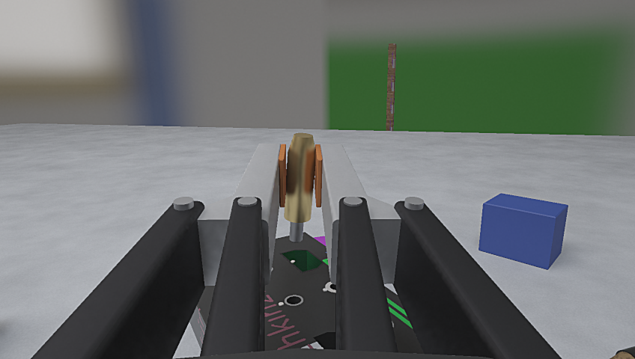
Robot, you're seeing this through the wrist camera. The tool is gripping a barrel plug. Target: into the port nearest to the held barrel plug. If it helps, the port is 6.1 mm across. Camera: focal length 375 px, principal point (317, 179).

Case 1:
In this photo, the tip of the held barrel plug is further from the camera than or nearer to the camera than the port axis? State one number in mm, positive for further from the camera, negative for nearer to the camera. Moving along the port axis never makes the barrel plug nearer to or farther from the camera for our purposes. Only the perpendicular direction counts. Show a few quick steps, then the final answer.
Tip at (295, 240), port at (293, 300)
Gap along the axis ≈ 23.5 mm
Pushed straight in, it lands at (297, 291)
Its miss has a component of 8.8 px further from the camera
Scale that way ≈ 1.28 px/mm
Offset = 8.8 / 1.28 = 6.9 mm
=> 6.9
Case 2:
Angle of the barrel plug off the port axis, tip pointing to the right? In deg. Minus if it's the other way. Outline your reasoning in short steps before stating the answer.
Tip at (295, 240)
30 mm back along its center line: (300, 172)
If it were straight, that would be at (293, 170)
The difference has a component of 6.9 px to the right
At about 2.56 px/mm, that's 6.9 / 2.56 = 2.7 mm
Its tail end leans asin(2.7 / 30) = 5° that way, so its tip points to the left
=> -5
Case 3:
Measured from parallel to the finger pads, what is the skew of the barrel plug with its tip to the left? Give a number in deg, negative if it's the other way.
4
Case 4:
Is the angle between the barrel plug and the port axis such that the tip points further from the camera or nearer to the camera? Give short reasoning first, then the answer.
If it were straight, the barrel plug would be seen about 67° from end-on
It's seen about 60° from end-on
Its tail end leans 67 - 60 = 7° nearer to the camera, so its tip points further from the camera
=> further
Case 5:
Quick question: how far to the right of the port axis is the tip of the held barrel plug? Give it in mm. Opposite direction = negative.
1.5
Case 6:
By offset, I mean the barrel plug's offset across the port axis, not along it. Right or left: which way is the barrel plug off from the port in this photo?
It's off to the right.
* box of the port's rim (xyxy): [286, 296, 301, 304]
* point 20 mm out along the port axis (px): (292, 255)
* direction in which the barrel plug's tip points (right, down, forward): [-0.08, 0.93, 0.35]
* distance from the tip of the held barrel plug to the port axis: 7.0 mm
